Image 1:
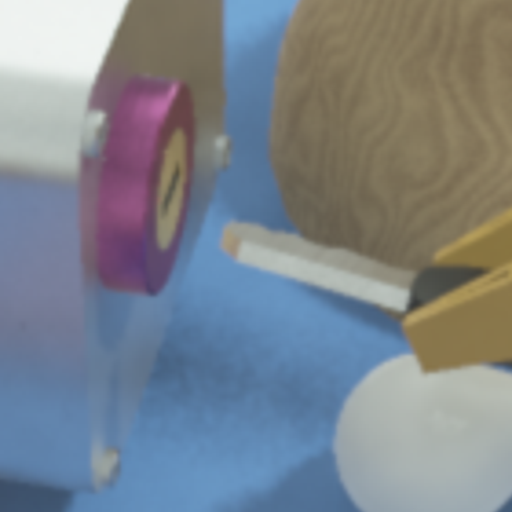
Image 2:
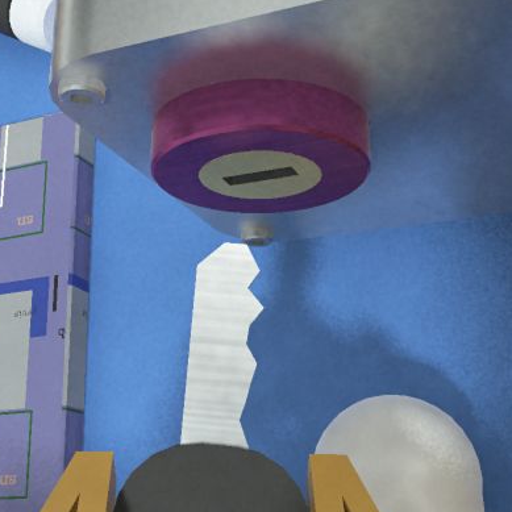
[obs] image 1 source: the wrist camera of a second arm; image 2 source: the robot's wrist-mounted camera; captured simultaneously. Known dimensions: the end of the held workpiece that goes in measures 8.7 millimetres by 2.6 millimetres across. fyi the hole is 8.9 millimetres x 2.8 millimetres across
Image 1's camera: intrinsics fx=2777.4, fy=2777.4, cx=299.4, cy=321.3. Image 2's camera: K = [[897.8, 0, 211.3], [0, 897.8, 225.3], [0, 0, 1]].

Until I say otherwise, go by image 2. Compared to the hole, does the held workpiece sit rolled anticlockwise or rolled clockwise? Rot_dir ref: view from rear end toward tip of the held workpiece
clockwise
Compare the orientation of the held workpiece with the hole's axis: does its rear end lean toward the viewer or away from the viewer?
away
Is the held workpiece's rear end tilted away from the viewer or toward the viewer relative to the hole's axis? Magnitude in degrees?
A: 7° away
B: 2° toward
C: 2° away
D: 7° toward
A
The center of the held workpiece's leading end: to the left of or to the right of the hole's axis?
left
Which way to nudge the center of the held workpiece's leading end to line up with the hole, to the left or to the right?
right
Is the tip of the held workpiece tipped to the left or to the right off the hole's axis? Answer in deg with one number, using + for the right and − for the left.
5
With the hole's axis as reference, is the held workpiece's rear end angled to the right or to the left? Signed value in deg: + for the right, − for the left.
-5
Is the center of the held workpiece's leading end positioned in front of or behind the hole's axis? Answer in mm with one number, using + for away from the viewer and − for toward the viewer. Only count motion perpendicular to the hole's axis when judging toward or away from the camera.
3.7
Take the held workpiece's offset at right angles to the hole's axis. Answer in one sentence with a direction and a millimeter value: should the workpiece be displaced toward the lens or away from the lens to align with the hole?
It should be displaced 3.7 mm toward the lens.
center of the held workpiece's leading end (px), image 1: [225, 234]
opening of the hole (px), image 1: [171, 189]
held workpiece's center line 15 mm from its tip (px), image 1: [344, 270]
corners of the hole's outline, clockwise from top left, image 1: [179, 157], [179, 175], [162, 221], [162, 203]
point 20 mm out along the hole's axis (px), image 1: [334, 211]
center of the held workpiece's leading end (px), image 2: [235, 245]
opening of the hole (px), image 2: [260, 176]
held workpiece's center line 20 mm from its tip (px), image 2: [221, 414]
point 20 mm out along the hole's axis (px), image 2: [261, 340]
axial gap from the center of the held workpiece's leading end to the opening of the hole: 7.5 mm
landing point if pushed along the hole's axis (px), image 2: [235, 187]
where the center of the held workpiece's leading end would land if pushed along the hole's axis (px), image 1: [163, 225]
